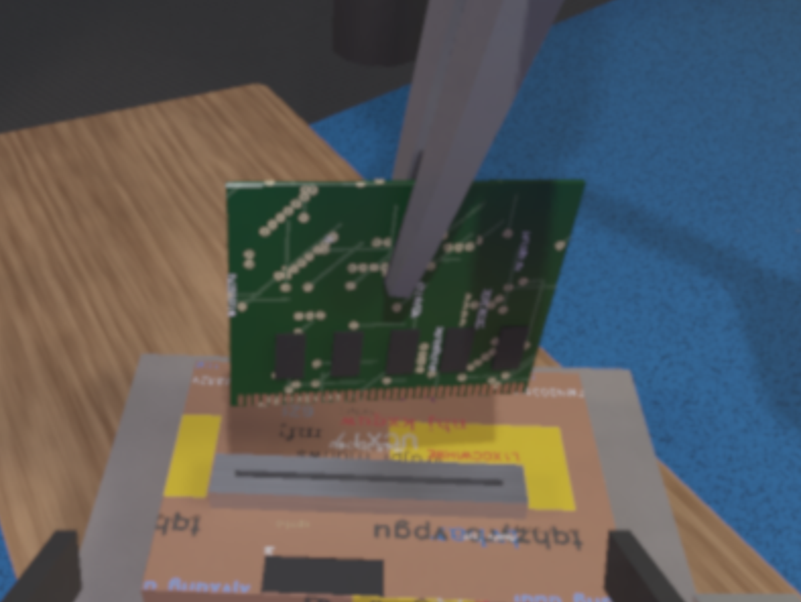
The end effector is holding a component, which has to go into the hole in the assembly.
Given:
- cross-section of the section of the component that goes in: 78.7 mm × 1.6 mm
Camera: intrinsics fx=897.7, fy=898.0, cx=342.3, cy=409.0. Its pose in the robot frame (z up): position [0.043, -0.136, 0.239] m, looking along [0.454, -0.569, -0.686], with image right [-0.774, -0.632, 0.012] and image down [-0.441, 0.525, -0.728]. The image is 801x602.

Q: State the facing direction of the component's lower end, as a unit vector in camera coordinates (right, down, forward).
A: [-0.07, 0.72, 0.69]

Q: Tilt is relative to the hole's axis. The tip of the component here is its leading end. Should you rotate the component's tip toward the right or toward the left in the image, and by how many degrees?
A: Toward the right, 3.4°

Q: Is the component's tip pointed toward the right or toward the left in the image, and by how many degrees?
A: Toward the left, 3.4°

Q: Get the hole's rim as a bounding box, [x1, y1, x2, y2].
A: [235, 470, 501, 486]

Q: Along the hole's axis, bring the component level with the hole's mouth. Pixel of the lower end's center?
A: [376, 492]

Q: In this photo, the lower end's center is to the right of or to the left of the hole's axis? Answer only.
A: Right

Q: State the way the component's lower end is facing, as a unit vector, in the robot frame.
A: [0.05, 0.03, -1.00]

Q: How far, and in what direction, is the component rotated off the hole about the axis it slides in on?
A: 10.3 degrees counterclockwise

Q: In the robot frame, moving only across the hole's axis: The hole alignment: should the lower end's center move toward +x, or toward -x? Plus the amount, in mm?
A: +x, 5.1 mm

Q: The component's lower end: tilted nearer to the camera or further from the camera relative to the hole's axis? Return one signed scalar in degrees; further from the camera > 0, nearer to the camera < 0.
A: 0.0

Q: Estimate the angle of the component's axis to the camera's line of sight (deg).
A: 47.6 degrees

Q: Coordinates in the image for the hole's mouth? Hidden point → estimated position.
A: [368, 478]

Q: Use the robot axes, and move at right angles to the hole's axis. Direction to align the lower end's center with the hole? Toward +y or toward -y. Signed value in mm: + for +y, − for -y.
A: -3.0

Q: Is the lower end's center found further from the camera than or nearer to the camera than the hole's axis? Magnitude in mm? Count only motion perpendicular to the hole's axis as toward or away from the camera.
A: Nearer, 5.4 mm

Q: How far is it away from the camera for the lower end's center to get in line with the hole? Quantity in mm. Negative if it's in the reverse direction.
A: 5.4

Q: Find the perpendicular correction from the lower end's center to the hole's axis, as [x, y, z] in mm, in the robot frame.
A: [5.1, -3.0, 0.0]

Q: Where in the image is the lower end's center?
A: [381, 398]

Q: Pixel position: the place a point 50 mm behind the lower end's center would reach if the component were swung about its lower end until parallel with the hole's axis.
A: [390, 233]

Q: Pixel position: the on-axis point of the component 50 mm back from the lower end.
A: [403, 234]

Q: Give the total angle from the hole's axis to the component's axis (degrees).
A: 3.4 degrees
